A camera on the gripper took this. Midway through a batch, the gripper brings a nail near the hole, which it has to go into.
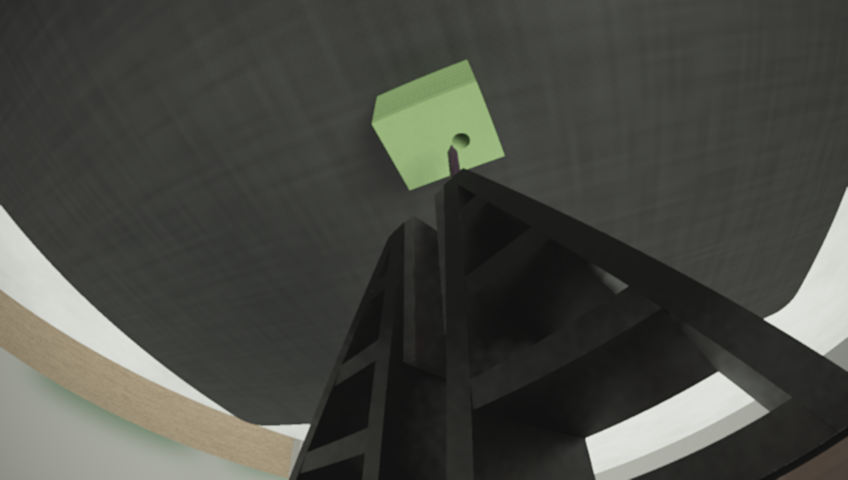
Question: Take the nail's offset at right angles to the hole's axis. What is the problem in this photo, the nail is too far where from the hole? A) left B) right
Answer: A
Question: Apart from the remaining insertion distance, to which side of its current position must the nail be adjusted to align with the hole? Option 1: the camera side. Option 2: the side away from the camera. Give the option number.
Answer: 2
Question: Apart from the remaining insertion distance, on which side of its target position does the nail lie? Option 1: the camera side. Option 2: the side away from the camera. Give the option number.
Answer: 1
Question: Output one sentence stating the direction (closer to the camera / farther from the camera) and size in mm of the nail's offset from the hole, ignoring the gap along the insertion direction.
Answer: The nail is 3 mm closer to the camera.
